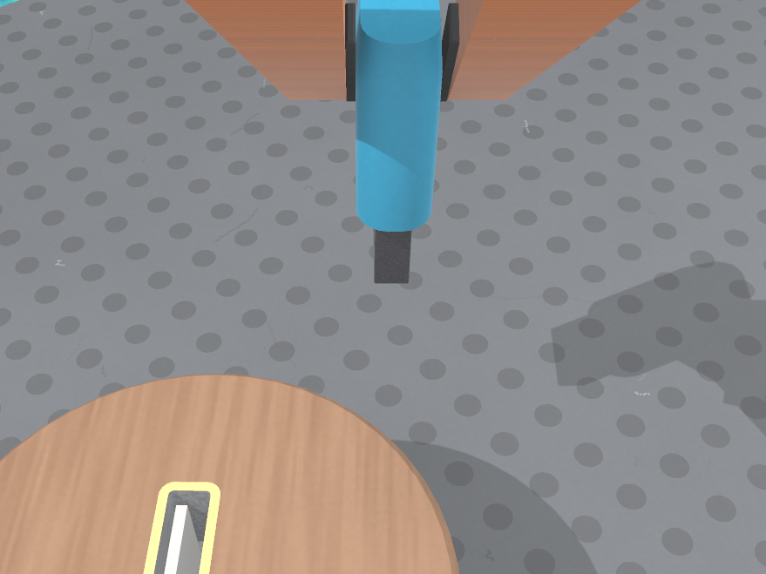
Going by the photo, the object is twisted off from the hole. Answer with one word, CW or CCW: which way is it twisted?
CCW
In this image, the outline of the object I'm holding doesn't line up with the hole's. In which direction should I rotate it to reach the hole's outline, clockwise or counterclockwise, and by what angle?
Clockwise, 2°.
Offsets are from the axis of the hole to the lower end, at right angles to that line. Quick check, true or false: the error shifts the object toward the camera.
False
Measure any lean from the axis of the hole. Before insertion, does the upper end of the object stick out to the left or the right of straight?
right
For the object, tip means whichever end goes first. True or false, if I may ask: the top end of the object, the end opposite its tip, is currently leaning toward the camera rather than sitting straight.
True
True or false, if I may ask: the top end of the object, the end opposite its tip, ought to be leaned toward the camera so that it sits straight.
False
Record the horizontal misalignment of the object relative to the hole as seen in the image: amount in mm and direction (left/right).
29.7 mm right
